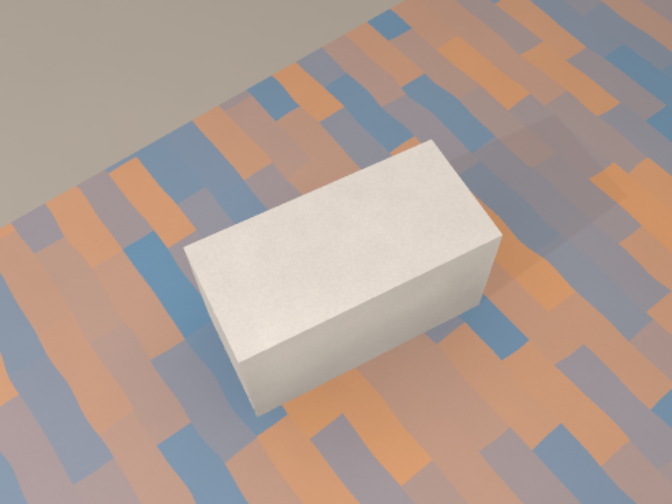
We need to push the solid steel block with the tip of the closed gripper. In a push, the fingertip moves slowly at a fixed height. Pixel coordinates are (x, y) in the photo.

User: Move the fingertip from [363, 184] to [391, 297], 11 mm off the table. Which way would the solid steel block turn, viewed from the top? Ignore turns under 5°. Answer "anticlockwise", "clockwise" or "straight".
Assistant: clockwise
